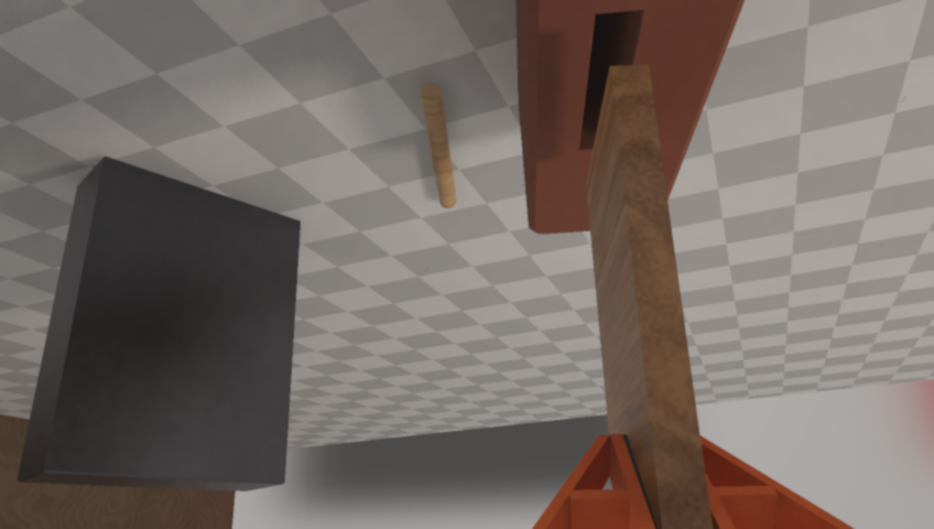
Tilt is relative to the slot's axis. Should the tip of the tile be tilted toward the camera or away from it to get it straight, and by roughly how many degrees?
Away from the camera, 2°
